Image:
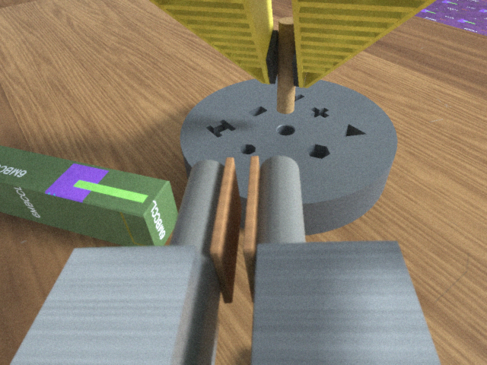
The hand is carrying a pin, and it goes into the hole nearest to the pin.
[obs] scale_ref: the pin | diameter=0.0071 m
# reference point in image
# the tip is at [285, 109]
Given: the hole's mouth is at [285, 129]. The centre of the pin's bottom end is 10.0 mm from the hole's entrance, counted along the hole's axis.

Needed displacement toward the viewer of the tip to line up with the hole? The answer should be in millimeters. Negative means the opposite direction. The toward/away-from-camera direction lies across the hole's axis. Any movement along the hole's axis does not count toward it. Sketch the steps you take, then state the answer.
Tip at [285, 109], hole at [285, 129]
Gap along the axis ≈ 10.0 mm
Pushed straight in, it lands at [284, 129]
Its miss has a component of 0.5 px away from the viewer
Scale that way ≈ 1.36 px/mm
Offset = 0.5 / 1.36 = 0.4 mm
Answer: 0.4
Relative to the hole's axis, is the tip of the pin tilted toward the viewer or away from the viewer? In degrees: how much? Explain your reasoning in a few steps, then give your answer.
Tip at [285, 109]
30 mm back along its center line: [288, 35]
If it were straight, that would be at [289, 35]
The difference has a component of 0.2 px away from the viewer
At about 1.11 px/mm, that's 0.2 / 1.11 = 0.2 mm
Its top leans asin(0.2 / 30) = 0° that way
Answer: 0°
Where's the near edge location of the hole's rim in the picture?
[285, 134]
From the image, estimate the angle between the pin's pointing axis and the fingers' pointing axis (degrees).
31°
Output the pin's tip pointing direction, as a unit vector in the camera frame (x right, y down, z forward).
[0.05, 0.72, 0.69]
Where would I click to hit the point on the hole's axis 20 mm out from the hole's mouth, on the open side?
[287, 87]
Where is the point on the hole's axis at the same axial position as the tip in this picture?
[286, 109]
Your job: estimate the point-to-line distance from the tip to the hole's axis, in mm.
0.7 mm
